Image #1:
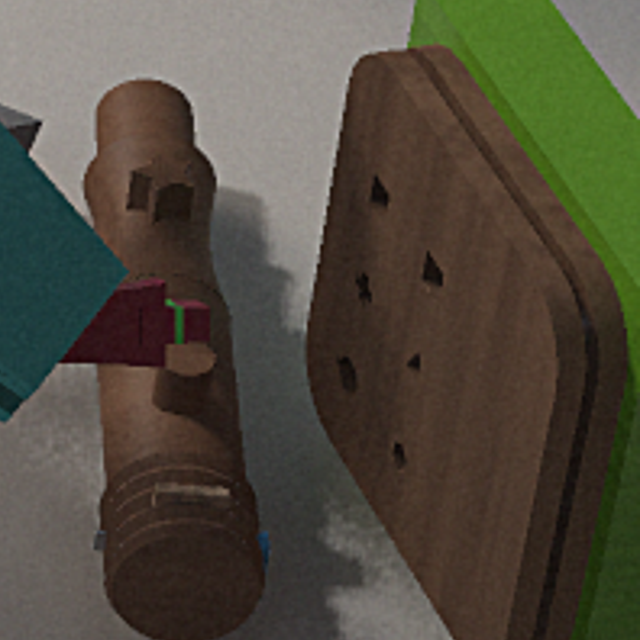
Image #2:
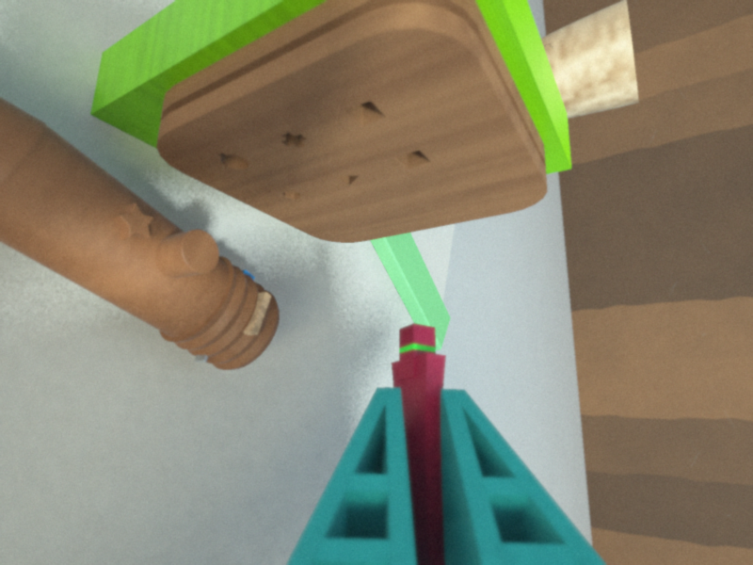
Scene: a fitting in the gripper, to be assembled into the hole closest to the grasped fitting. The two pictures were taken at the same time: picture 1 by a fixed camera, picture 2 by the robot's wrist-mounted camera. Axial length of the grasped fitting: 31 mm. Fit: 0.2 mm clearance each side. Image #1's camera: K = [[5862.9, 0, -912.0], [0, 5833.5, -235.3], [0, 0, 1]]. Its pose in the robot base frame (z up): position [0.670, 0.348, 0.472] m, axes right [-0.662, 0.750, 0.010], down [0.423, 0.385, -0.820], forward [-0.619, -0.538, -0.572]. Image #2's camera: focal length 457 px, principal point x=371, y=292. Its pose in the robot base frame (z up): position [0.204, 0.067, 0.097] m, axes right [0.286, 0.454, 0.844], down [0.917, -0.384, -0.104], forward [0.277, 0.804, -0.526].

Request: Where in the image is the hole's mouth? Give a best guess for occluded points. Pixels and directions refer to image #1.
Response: x=432, y=278
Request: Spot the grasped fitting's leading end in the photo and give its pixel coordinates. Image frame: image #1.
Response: x=204, y=320
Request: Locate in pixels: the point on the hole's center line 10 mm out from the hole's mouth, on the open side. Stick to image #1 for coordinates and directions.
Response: x=346, y=291
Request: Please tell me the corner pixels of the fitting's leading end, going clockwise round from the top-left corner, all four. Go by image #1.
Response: x=197, y=299, x=210, y=306, x=210, y=342, x=197, y=335
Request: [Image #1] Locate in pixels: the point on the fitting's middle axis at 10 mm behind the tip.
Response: x=114, y=325
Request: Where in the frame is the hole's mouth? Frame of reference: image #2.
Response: x=413, y=160
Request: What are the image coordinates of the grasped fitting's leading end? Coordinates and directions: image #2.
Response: x=417, y=327
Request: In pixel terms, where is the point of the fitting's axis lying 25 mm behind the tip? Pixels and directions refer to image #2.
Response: x=418, y=513
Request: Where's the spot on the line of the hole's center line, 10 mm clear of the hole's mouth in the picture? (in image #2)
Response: x=413, y=218
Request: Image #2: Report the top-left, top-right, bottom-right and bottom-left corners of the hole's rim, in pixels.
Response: x=395, y=157, x=419, y=150, x=431, y=162, x=407, y=169
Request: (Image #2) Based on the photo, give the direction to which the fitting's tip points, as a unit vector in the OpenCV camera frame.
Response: [0.03, -0.94, 0.33]
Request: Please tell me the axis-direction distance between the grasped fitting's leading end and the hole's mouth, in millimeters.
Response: 27 mm
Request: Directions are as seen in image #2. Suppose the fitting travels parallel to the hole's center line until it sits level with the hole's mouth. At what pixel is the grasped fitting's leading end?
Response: x=417, y=163
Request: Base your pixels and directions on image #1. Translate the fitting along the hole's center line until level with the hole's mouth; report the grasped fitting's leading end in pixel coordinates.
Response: x=437, y=285
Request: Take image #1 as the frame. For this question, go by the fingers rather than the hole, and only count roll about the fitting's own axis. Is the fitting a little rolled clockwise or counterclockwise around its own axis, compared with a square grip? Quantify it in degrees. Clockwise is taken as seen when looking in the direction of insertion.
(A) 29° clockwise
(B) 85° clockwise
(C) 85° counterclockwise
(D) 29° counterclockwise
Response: A
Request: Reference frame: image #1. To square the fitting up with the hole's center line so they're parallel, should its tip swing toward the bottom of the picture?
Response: No
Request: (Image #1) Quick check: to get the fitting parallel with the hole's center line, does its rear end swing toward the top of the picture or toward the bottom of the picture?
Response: Down
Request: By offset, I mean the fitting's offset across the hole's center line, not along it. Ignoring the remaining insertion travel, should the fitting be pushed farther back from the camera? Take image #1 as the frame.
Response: Yes.
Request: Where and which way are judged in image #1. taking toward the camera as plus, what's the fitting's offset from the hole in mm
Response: +1 mm
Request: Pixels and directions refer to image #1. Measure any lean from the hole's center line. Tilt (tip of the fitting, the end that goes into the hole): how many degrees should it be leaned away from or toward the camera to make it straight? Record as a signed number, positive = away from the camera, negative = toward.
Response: 2°
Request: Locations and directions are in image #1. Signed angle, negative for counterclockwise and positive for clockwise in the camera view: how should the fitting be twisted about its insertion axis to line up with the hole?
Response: 29°
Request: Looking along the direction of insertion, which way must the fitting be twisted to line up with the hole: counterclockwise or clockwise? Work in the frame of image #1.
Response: clockwise
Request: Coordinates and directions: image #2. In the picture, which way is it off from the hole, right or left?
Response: right
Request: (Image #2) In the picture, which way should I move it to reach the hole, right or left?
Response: left
